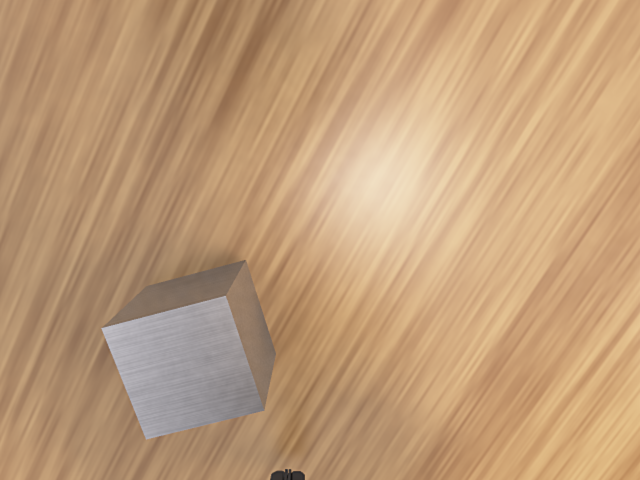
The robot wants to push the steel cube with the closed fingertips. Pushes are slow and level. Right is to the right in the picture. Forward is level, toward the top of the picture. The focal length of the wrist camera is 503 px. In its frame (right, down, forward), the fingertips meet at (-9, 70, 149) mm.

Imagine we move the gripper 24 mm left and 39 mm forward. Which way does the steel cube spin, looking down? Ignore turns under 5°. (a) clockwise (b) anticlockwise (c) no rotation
a

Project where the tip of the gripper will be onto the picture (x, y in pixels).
(199, 357)
